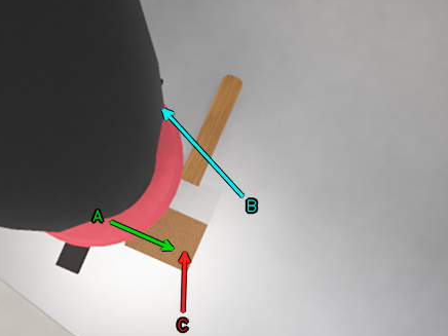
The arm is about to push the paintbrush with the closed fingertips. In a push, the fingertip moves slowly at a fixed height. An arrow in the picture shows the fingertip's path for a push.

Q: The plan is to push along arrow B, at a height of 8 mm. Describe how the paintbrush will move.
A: It slides, and turns counterclockwise by about 35° (seen from above).
